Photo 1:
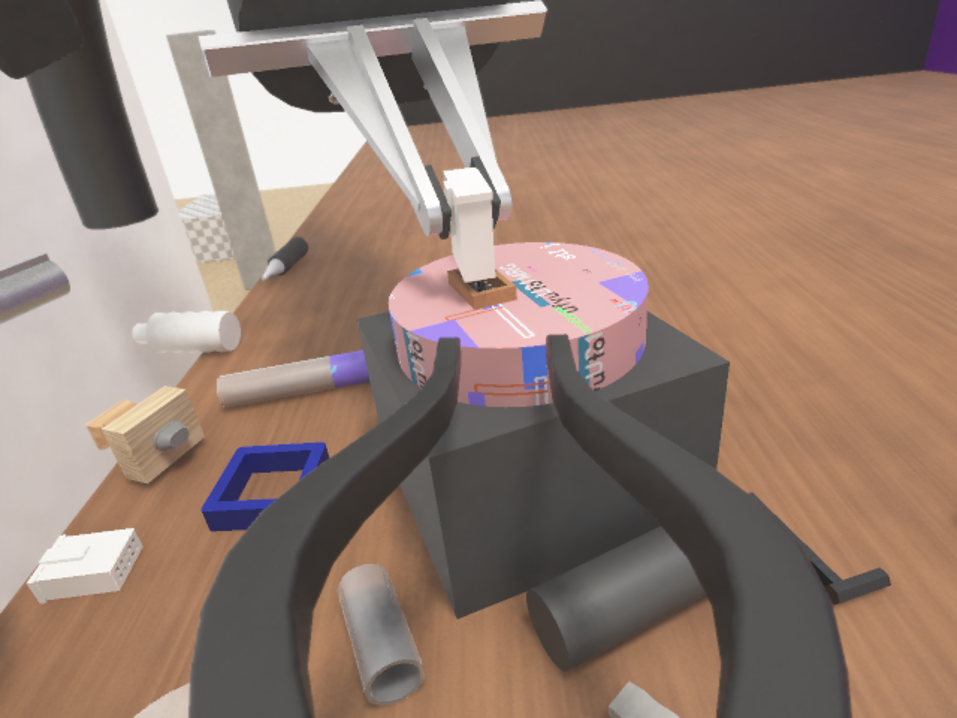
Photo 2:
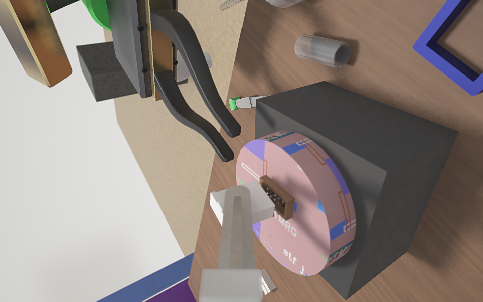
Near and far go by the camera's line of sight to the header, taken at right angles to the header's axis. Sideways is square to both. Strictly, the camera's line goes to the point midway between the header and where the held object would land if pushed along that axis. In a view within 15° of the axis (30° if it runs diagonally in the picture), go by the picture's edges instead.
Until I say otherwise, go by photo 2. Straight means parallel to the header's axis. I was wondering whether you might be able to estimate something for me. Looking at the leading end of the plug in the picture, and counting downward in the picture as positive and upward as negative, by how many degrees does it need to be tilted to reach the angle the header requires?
-5.1°
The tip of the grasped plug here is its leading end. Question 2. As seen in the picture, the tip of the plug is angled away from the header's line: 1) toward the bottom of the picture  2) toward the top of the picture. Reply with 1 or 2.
1
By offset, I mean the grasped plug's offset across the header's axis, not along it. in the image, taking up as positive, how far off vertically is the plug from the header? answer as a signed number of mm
+2.0 mm
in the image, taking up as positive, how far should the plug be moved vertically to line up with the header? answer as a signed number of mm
-2.0 mm
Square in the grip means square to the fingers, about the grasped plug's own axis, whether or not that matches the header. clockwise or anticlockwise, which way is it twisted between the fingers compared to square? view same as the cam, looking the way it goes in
clockwise
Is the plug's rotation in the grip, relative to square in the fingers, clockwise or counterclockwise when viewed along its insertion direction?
Clockwise
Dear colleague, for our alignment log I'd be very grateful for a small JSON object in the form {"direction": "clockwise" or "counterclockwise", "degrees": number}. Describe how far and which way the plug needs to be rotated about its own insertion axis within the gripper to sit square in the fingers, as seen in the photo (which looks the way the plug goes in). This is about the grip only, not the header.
{"direction": "counterclockwise", "degrees": 9.6}
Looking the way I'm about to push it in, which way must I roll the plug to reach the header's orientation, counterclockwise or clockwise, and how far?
Counterclockwise, 9.7°.
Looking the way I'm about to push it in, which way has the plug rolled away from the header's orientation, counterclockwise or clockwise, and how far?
Clockwise, 9.7°.
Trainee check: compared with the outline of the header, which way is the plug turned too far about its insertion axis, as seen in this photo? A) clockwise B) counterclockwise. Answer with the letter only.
A
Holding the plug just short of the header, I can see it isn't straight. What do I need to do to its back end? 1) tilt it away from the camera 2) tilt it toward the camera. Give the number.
2
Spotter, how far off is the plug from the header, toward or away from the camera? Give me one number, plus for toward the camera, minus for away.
+0.8 mm
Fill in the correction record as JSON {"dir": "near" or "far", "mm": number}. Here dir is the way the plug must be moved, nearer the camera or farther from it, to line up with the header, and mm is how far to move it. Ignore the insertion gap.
{"dir": "far", "mm": 0.8}
